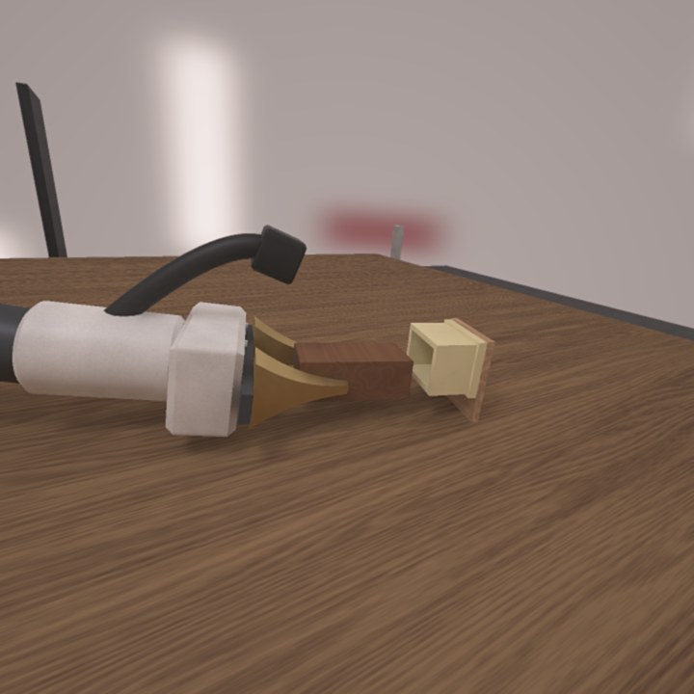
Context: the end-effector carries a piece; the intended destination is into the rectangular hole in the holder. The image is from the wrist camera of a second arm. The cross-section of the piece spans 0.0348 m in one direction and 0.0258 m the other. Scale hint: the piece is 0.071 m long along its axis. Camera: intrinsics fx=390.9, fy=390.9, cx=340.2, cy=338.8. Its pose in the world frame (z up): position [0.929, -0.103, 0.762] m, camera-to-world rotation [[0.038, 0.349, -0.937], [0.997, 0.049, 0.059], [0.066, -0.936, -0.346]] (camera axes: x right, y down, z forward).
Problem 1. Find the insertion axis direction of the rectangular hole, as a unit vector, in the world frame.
[-0.17, 0.99, 0.00]

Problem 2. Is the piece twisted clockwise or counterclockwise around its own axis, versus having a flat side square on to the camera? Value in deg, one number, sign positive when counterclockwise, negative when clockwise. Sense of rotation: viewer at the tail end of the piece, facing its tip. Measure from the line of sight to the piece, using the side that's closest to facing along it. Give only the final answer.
-24

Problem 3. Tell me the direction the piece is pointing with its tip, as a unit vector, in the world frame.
[-0.17, 0.98, -0.01]

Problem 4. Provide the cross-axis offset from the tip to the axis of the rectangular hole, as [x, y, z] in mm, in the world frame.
[0.8, 0.1, 8.7]

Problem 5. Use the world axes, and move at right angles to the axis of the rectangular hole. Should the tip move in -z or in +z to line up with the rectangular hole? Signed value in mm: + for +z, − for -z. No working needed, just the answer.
+8.7

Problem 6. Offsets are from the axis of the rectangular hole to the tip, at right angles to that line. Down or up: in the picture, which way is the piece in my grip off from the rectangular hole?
down

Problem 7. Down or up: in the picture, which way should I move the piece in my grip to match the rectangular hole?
up

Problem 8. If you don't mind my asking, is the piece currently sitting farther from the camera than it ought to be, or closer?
farther

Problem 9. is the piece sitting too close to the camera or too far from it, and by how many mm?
too far from the camera, 4.3 mm
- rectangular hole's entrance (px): [419, 357]
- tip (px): [401, 369]
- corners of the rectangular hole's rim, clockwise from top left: [412, 329], [433, 348], [427, 388], [407, 364]
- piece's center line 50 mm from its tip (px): [328, 370]
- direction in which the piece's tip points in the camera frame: [0.97, 0.00, 0.22]
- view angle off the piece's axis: 68°
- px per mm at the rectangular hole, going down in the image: 1.5
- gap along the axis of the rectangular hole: 11.0 mm
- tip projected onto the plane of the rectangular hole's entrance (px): [417, 368]
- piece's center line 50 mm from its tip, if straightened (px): [328, 371]
